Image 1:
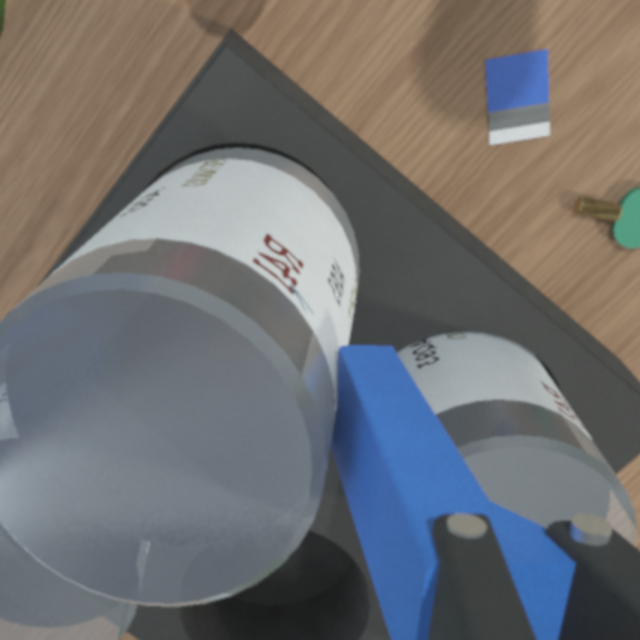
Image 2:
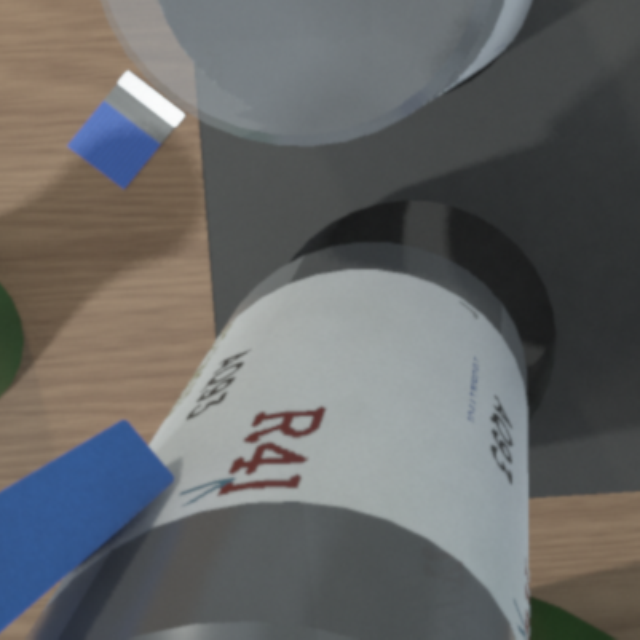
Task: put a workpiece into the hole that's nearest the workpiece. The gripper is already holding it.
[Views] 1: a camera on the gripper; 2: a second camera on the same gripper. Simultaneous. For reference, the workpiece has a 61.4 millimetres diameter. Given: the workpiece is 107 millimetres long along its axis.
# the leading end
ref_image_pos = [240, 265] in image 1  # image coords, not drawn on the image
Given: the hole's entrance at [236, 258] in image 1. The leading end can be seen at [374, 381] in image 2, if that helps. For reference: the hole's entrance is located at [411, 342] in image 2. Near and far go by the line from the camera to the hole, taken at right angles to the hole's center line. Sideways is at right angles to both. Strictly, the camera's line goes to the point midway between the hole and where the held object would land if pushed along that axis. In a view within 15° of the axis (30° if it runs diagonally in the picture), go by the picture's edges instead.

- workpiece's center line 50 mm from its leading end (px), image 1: [203, 334]
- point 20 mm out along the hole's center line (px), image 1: [234, 280]
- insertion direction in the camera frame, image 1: [0.06, -0.42, 0.91]
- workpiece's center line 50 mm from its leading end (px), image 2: [328, 541]
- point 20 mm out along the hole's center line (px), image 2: [391, 377]
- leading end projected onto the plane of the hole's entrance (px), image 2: [394, 347]
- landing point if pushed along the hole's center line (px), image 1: [242, 245]

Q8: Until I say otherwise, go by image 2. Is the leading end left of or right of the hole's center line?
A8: left

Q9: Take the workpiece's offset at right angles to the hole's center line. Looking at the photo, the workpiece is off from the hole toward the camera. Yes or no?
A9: No

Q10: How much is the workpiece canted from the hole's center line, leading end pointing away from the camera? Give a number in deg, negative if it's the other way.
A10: -3

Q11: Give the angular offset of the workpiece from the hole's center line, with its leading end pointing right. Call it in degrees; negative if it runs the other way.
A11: -8

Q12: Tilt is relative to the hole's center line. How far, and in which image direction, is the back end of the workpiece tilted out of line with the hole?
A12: 8° to the right

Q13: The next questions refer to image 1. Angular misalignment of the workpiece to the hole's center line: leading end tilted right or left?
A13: right

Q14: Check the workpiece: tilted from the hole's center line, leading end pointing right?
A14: yes
